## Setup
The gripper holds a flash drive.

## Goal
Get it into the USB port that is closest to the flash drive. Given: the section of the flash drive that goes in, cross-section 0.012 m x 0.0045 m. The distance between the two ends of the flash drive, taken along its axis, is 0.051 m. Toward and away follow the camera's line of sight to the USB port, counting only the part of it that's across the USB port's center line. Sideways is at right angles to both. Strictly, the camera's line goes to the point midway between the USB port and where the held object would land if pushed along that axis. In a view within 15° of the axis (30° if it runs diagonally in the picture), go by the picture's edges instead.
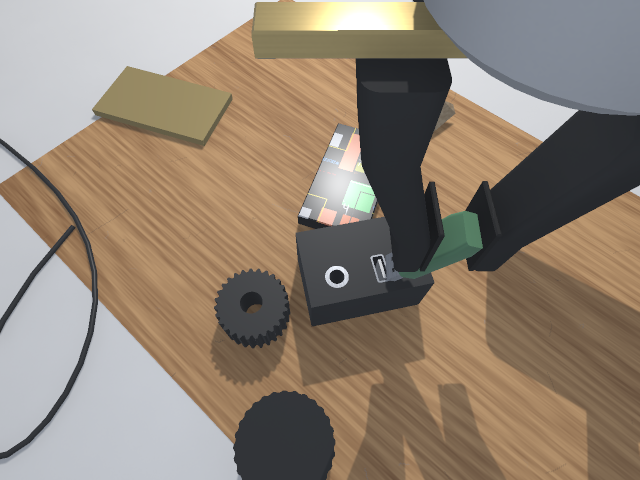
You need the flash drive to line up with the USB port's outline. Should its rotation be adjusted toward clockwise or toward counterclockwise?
It should be adjusted toward counterclockwise.

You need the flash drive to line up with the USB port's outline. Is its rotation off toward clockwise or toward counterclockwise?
It's off toward clockwise.

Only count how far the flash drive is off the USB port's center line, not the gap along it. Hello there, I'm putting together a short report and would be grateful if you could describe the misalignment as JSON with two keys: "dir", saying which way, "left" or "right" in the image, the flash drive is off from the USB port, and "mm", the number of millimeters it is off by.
{"dir": "right", "mm": 4}

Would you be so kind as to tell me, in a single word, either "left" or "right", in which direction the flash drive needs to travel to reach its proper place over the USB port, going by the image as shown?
left

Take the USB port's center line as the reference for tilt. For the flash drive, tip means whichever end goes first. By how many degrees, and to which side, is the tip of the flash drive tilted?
25.0° to the left

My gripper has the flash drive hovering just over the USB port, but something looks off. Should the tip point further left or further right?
Further right.
